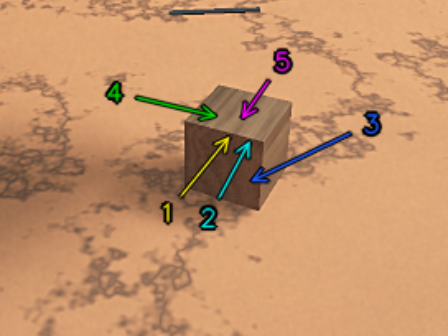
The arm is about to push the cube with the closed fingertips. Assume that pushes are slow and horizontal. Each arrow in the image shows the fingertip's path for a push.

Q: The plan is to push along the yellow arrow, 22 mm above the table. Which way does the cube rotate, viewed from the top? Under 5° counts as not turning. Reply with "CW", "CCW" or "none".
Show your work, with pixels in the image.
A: The push goes from (181, 195) to (228, 138).
In the image, it goes mostly up.
The center of mass is at (238, 145). Projected to the push's height, it's at (238, 126).
The push's line passes through the center of mass.
Pushing up, through the center of mass, slides it with almost no turn.
Answer: none
